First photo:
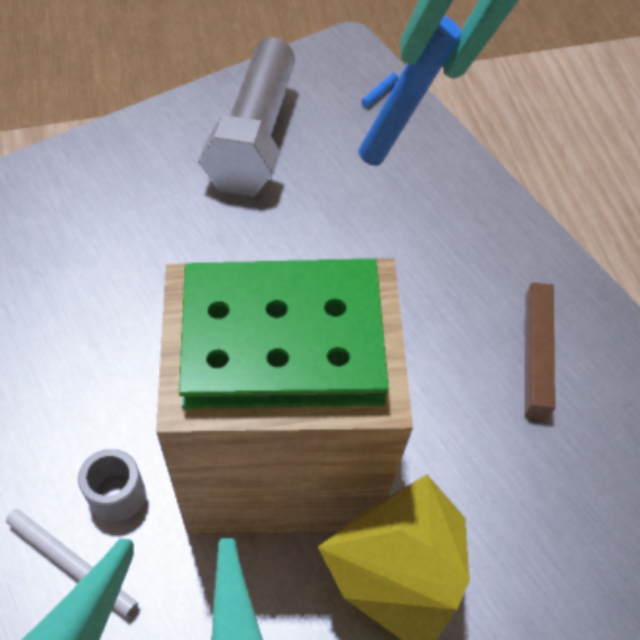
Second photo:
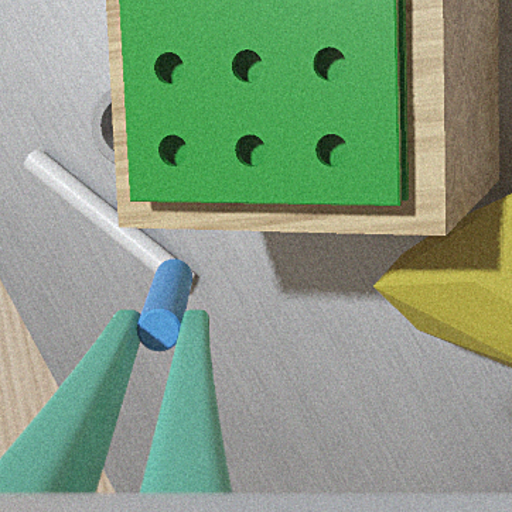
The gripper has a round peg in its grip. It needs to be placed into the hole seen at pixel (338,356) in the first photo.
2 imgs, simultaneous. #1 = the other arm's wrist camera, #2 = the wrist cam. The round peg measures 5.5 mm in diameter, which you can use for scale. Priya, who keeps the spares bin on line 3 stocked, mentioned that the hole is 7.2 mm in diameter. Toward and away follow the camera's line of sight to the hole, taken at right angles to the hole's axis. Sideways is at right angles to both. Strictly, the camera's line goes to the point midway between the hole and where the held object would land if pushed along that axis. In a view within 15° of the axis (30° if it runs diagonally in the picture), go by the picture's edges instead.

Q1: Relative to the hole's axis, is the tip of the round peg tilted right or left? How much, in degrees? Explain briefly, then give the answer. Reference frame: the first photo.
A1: Tip at (370, 156)
20 mm back along its center line: (422, 69)
If it were straight, that would be at (384, 62)
The difference has a component of 38.7 px right
At about 5.84 px/mm, that's 38.7 / 5.84 = 6.6 mm
Its tail end leans asin(6.6 / 20) = 19° that way, so its tip points left
So: 19° left
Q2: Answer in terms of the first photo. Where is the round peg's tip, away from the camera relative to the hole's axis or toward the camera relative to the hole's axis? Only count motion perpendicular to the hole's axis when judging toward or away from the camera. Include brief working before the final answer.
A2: The first photo: tip at (370, 156), hole at (338, 356)
The second photo: tip at (174, 276), hole at (331, 150)
Let g be the gap along the axis, d the offset away from the first photo's camera, and s the offset to the right in the first photo
s ≈ 0.5 mm
In the first photo it looks 39.5 mm out along the axis: 0.56 g + 0.83 d = 39.5
In the second photo it looks 28.5 mm out along the axis: 0.29 g - 0.51 d - 0.81 s = 28.5
Solving: g = 83.9 mm, d = -9.0 mm
So: Toward
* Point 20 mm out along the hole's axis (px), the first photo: (344, 316)
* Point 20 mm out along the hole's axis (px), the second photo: (304, 161)
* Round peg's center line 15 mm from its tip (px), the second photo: (166, 303)
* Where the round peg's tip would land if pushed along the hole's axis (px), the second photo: (328, 193)
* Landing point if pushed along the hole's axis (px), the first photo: (336, 382)
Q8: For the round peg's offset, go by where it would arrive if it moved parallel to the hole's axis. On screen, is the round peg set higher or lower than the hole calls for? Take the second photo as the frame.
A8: lower
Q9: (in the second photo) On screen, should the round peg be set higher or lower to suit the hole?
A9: higher
